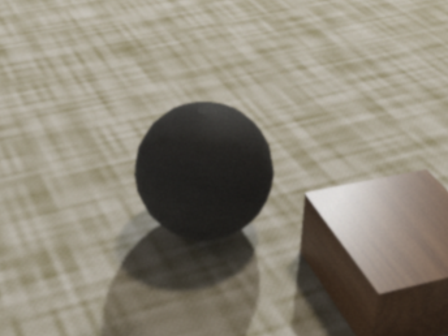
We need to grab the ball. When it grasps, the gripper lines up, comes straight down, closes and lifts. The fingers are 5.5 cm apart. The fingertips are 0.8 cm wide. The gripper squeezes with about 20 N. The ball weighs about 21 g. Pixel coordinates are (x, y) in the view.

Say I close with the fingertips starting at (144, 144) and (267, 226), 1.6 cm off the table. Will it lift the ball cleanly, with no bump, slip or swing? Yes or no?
Yes
